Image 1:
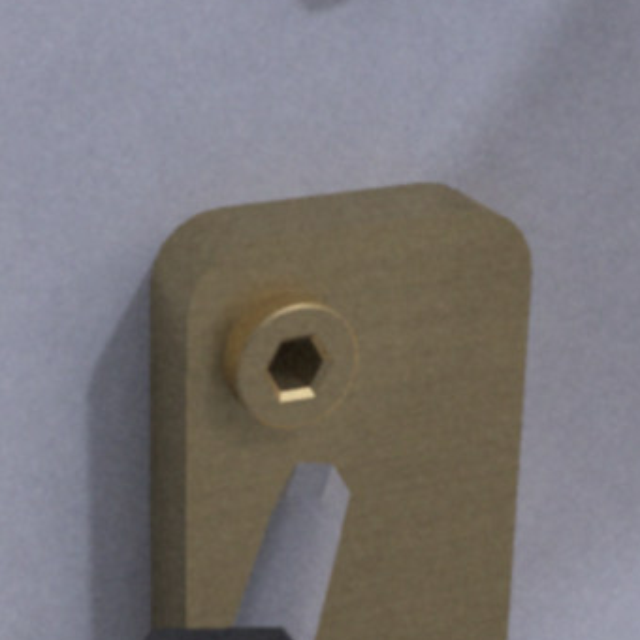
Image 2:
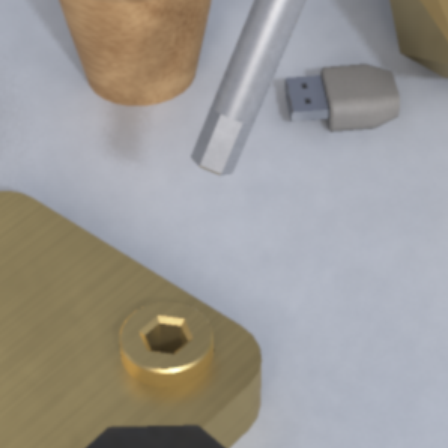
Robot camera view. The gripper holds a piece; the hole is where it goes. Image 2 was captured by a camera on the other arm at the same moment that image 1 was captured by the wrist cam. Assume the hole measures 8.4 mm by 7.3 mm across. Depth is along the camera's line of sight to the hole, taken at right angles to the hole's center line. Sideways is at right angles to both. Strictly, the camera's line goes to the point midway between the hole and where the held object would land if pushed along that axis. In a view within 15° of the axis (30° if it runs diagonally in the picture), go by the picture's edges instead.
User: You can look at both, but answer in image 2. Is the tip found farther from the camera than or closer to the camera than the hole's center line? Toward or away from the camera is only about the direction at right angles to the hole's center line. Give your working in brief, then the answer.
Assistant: Image 2: tip at [210, 167], hole at [166, 334]
Image 1: tip at [315, 489], hole at [298, 367]
Let g be the gap along the axis, d the offset away from image 2's camera, and s the offset to the right in image 2
s ≈ 9.3 mm
In image 2 it looks 28.7 mm out along the axis: 0.66 g + 0.75 d - 0.02 s = 28.7
In image 1 it looks 9.2 mm across the axis (down is positive): 1.0 d - 0.04 s = 9.2
Solving: g = 32.9 mm, d = 9.6 mm
So: Farther
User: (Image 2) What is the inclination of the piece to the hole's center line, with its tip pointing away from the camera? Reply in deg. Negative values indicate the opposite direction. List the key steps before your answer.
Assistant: If it were straight, the piece would be seen about 50° from end-on
It's seen about 75° from end-on
Its rear end leans 75 - 50 = 25° farther from the camera, so its tip points closer to the camera
So: -25
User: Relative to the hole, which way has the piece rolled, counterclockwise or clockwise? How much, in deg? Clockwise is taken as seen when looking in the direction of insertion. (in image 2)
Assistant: 2° counterclockwise
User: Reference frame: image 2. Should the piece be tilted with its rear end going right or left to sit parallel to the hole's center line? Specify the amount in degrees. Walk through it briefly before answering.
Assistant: Tip at [210, 167]
20 mm back along its center line: [255, 59]
If it were straight, that would be at [209, 72]
The difference has a component of 48.9 px right
At about 6.11 px/mm, that's 48.9 / 6.11 = 8.0 mm
Its rear end leans asin(8.0 / 20) = 24° that way, so its tip points left
So: 24° left
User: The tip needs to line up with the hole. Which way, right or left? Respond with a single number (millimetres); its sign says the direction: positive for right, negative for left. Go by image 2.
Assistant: -9.3
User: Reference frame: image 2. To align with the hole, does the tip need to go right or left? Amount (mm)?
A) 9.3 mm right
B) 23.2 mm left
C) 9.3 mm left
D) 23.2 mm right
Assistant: C
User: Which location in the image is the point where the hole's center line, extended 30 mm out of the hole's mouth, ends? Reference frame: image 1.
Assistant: [407, 463]
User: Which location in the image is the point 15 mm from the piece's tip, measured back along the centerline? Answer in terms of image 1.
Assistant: [298, 548]
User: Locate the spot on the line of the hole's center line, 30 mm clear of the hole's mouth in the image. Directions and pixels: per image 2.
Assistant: [158, 218]
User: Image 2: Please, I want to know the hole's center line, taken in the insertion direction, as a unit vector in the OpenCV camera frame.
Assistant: [0.08, 0.68, 0.73]
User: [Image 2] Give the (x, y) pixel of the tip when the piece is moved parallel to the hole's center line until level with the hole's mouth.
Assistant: [213, 296]
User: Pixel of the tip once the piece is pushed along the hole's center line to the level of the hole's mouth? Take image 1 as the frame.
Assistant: [206, 380]
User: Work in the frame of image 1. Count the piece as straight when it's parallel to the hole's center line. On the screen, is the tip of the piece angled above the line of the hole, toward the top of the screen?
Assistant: Yes
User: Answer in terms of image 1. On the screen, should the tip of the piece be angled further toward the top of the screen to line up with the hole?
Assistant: No
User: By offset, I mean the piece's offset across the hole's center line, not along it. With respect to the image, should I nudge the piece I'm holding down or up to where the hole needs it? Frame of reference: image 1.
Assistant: up
